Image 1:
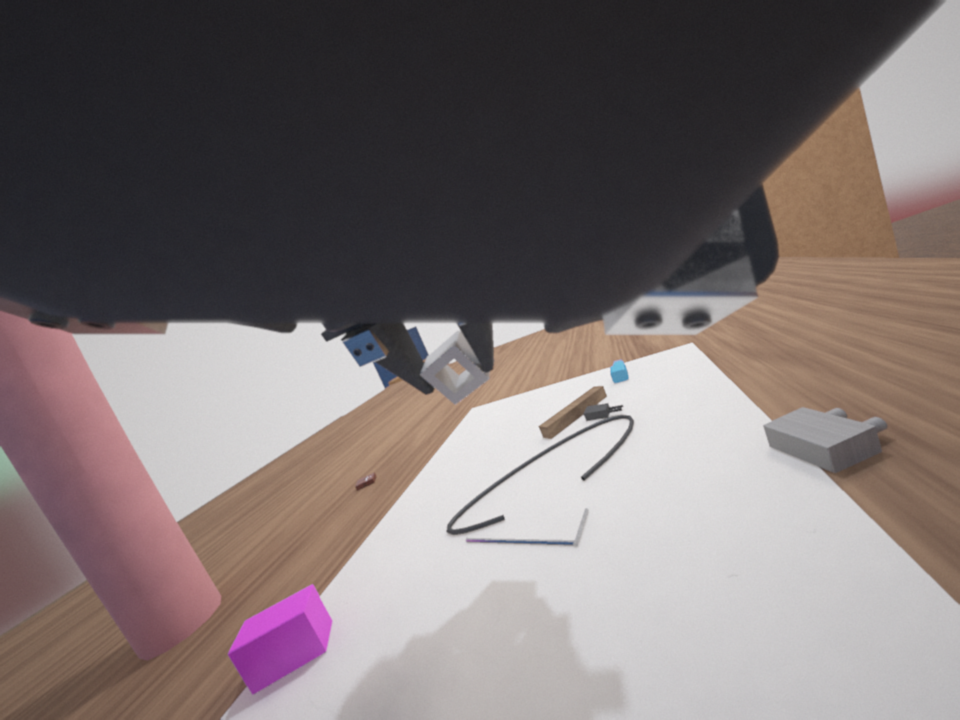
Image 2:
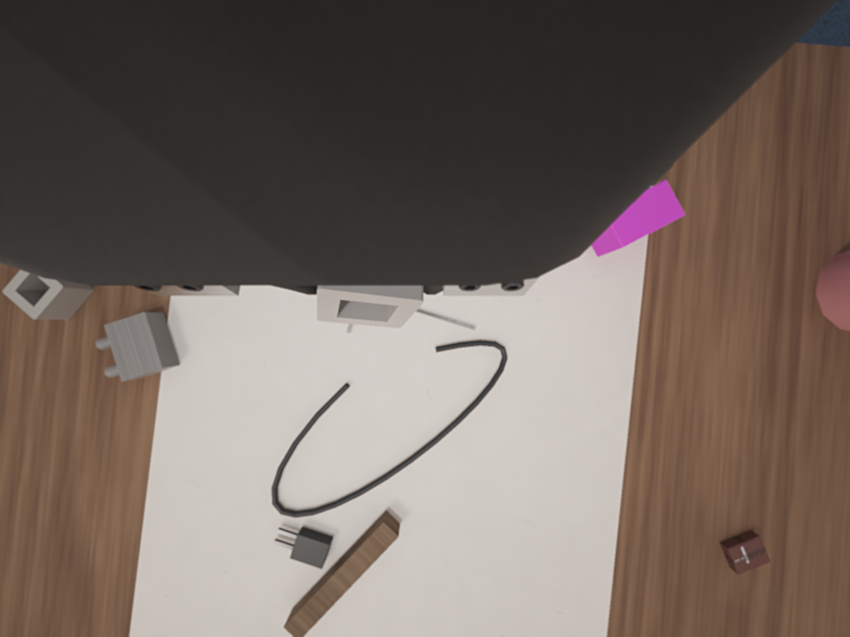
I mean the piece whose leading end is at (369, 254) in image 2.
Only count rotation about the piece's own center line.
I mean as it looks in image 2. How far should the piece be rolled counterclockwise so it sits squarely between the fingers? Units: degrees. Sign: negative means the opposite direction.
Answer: 18
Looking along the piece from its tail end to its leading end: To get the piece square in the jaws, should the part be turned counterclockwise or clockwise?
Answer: Counterclockwise
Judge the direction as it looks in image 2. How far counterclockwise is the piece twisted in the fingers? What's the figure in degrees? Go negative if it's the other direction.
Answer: -18
